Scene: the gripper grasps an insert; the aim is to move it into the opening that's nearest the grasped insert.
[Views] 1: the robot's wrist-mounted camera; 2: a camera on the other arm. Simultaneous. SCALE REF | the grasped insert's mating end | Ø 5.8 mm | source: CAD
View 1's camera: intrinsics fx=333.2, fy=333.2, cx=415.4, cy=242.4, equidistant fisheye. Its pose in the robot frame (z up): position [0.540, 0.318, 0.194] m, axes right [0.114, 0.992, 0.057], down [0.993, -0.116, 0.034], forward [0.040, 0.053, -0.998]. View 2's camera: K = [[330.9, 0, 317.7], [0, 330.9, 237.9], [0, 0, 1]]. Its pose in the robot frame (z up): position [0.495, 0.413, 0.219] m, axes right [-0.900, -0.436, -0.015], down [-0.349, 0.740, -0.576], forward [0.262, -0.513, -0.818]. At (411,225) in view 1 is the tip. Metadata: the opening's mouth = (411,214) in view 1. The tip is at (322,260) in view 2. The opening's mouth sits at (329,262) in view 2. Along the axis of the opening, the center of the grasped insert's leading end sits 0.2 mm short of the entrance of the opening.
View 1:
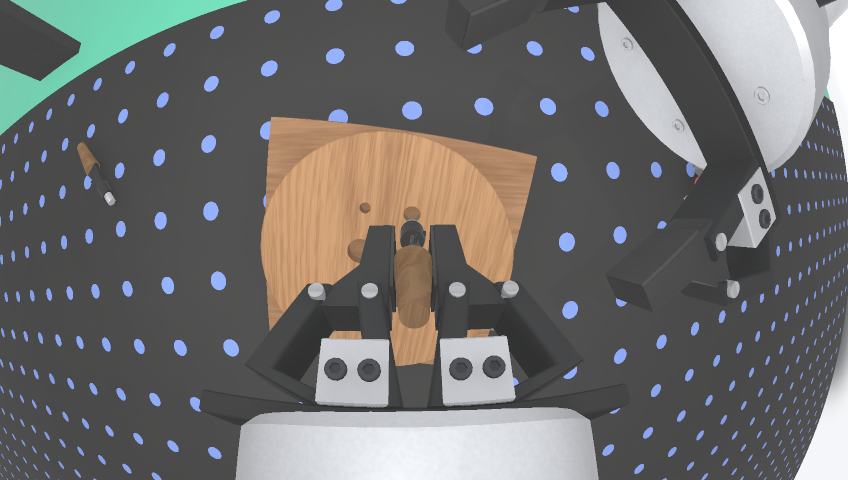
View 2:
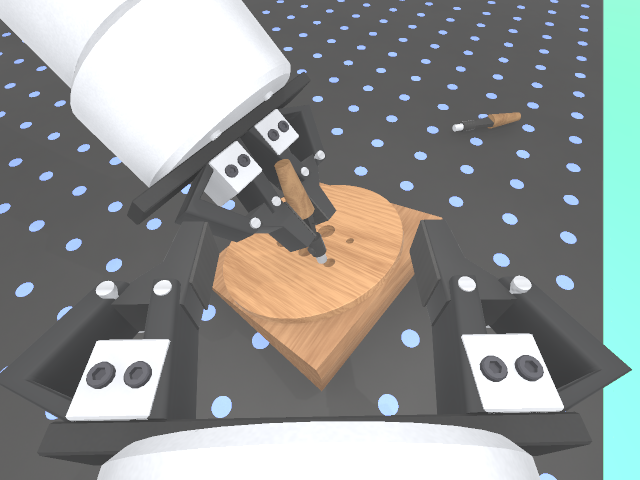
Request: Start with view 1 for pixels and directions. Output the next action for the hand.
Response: Move the insert 4.4 mm toward the viewer. Then push it straight in.
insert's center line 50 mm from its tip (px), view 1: (413,286)
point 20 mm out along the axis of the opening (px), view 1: (411,230)
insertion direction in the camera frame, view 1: [-0.01, -0.35, 0.93]
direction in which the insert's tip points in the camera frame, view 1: [-0.02, -0.38, 0.92]
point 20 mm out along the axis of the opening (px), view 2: (319,236)
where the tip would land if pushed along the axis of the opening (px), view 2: (322,260)
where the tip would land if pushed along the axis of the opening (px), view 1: (411,225)
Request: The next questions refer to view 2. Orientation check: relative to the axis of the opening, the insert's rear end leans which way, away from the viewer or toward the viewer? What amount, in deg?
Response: away, 1°
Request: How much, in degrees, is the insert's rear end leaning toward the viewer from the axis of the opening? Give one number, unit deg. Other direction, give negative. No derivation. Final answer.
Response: -1
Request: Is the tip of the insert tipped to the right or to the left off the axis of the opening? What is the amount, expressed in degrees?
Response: right, 2°
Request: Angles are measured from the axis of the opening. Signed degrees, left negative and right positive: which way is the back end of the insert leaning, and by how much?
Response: -2°
